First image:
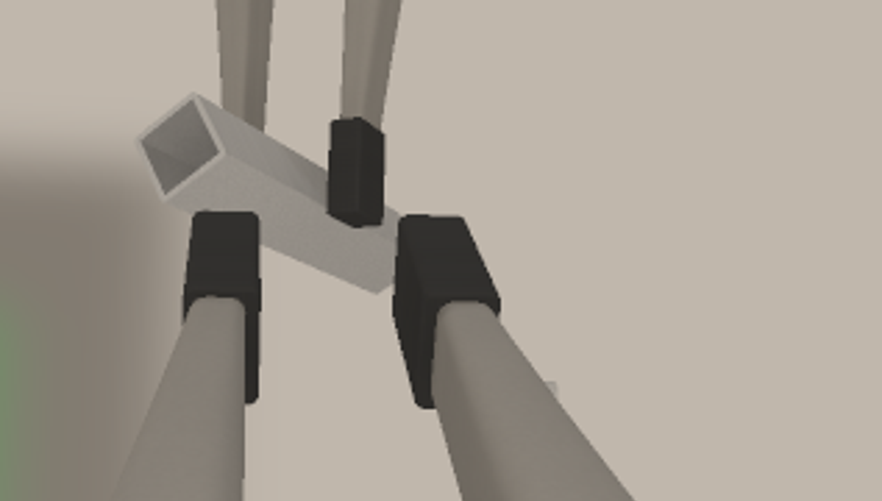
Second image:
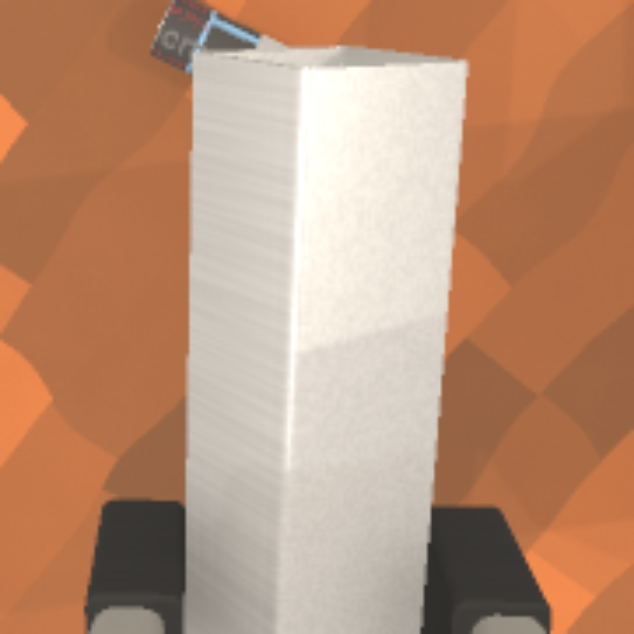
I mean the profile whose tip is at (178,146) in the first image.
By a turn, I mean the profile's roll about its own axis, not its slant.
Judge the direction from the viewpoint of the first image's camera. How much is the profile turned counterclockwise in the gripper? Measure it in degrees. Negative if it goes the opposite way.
31.4
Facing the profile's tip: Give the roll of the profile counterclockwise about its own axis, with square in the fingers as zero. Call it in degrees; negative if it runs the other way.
31.4
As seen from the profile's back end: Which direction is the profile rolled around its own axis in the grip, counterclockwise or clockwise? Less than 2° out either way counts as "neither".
clockwise
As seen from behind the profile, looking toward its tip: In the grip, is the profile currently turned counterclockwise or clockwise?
clockwise
